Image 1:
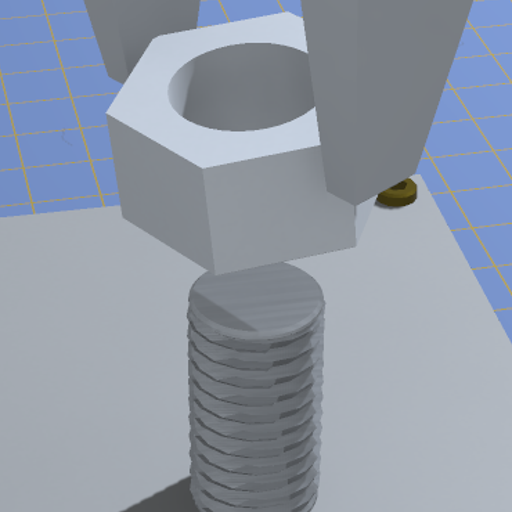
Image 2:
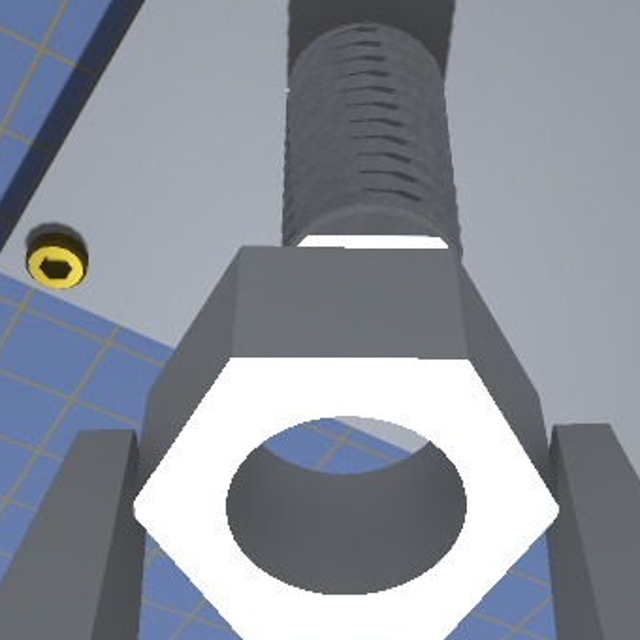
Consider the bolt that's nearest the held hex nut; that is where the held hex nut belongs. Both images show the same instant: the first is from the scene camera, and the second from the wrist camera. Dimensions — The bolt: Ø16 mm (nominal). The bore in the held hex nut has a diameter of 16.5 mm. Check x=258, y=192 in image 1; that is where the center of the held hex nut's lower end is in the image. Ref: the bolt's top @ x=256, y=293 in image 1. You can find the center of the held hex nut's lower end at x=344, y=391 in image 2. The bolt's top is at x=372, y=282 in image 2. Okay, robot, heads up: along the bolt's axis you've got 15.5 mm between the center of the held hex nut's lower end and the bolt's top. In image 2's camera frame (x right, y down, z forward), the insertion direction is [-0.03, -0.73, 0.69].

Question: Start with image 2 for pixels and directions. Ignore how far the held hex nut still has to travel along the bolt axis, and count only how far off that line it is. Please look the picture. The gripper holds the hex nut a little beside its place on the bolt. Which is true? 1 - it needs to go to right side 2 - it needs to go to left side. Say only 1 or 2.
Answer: 1
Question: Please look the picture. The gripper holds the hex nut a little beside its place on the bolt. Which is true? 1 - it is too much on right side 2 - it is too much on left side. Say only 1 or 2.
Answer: 2
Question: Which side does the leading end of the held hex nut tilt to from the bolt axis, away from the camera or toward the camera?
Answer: away
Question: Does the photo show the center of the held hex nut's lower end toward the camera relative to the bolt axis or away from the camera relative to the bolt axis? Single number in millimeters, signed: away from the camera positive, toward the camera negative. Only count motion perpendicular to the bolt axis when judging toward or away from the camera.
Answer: -2.2
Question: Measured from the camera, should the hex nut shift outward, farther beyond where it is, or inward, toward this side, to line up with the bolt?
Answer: Outward
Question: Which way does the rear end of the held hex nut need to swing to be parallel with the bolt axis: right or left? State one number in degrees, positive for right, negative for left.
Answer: 0
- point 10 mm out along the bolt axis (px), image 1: x=256, y=219
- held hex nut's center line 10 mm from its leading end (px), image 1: x=250, y=114
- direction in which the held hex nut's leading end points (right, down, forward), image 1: [0.07, 0.77, 0.63]
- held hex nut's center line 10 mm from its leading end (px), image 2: x=346, y=476
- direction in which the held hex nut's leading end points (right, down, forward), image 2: [-0.03, -0.64, 0.77]
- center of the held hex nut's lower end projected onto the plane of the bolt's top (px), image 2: x=342, y=262
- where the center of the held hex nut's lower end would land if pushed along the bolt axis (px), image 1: x=257, y=310
